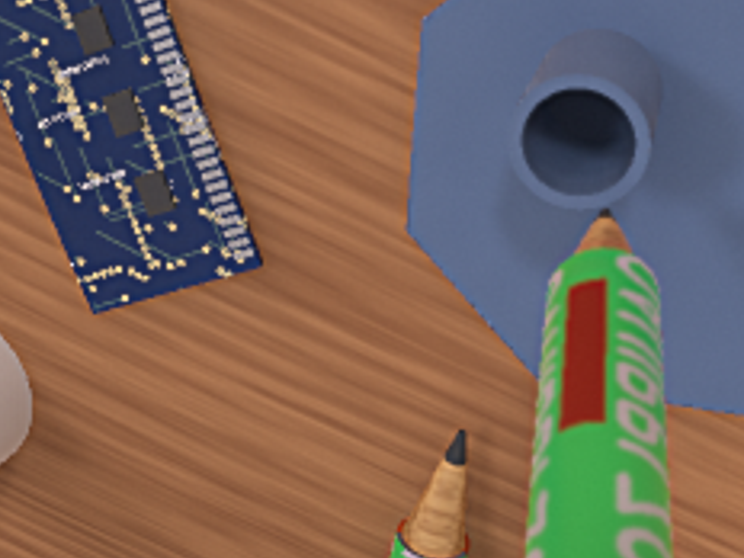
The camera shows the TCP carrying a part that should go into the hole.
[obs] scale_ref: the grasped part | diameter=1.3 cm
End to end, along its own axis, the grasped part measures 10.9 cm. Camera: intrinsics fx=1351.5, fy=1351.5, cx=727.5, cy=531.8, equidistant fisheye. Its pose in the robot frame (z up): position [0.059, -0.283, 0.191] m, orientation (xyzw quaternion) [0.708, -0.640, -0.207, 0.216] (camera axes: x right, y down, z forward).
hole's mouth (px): (578, 142)
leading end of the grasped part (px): (605, 212)
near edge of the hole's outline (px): (595, 90)
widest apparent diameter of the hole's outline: 115 px
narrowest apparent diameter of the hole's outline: 107 px
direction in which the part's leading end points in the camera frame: [-0.07, -0.64, 0.77]
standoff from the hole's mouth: 0.2 mm
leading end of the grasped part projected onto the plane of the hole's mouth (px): (605, 211)
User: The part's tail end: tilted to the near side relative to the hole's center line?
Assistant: no
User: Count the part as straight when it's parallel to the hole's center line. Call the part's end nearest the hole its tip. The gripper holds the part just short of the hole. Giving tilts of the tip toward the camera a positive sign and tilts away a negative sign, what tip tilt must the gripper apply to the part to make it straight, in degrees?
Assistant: -3°
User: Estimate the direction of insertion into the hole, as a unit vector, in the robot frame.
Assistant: [0.00, 0.00, -1.00]
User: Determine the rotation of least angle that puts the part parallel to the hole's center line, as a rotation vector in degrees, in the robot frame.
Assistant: [-5, 5, 0]
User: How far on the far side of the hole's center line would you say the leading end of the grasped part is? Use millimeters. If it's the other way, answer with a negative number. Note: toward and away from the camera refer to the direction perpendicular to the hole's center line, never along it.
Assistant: 7.9
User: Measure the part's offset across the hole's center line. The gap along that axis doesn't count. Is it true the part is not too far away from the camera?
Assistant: No
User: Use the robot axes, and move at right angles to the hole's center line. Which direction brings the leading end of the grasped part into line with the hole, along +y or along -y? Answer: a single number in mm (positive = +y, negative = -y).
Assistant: 4.0
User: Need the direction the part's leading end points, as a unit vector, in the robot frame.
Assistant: [0.08, 0.09, -0.99]
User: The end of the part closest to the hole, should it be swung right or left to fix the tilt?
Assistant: It should be swung right.
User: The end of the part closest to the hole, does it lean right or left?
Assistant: It leans left.
